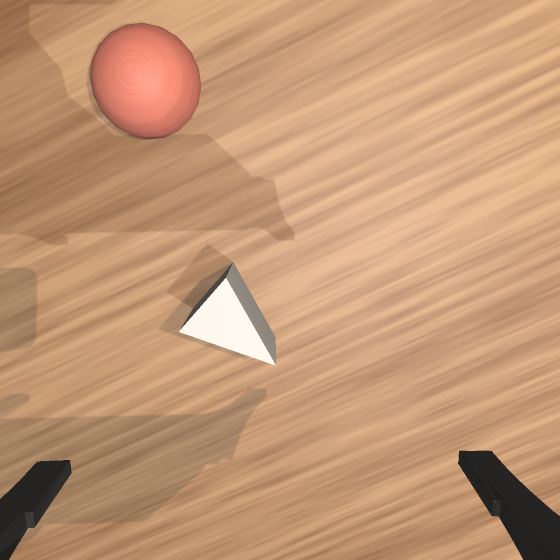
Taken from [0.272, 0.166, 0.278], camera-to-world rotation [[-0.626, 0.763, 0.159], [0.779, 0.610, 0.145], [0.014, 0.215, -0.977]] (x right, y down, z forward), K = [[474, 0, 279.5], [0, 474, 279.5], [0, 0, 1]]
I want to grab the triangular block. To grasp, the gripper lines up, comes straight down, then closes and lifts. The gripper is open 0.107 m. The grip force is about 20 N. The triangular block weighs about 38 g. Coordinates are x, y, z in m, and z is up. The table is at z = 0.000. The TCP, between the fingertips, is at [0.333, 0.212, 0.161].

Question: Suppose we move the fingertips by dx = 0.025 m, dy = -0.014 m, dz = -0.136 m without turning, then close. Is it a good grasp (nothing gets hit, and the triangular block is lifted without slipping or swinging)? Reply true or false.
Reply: true
